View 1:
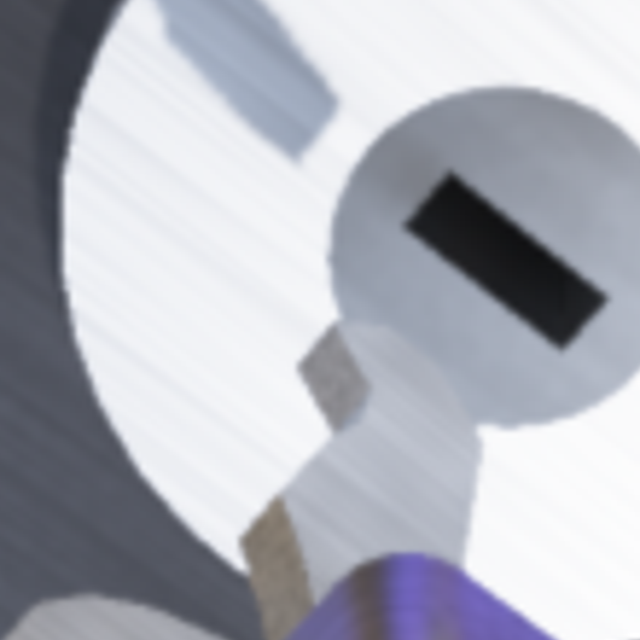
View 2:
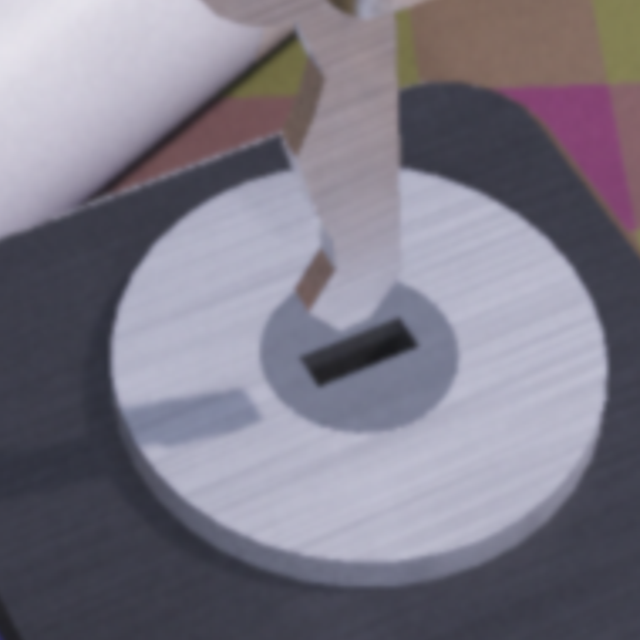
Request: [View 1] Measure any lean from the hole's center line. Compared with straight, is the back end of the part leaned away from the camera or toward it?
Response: Toward the camera
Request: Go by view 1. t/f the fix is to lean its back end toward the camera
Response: false
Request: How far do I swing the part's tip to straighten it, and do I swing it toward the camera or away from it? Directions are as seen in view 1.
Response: 3°, toward the camera
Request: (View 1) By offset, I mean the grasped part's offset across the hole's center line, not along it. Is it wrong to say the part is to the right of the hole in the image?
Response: Yes
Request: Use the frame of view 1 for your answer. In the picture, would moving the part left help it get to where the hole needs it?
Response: No
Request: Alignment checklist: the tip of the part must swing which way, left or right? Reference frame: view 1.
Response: left
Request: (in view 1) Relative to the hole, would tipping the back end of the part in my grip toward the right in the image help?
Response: Yes
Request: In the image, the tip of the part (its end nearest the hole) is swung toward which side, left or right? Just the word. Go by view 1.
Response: right
